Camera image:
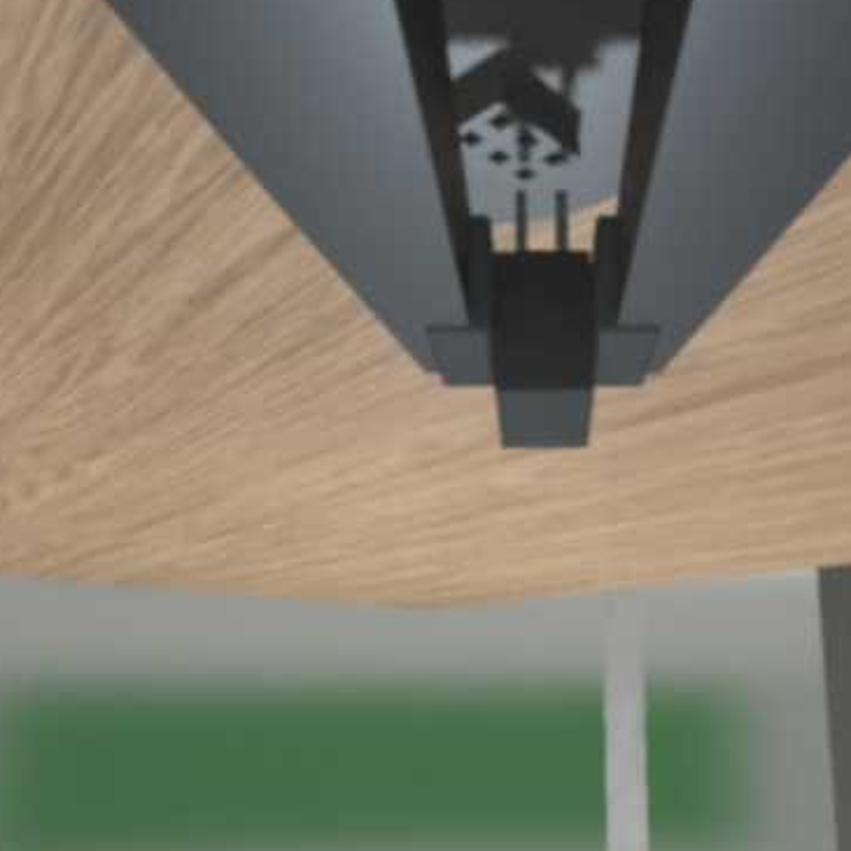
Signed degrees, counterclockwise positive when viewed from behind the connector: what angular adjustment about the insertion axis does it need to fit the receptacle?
+41
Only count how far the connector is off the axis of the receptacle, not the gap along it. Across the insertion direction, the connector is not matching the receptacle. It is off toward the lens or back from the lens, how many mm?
Back from the lens, 3.9 mm.
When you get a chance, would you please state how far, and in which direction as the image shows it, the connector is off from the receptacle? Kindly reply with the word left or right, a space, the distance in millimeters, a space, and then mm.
right 3.7 mm
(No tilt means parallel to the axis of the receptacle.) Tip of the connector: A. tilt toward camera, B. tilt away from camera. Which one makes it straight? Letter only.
A
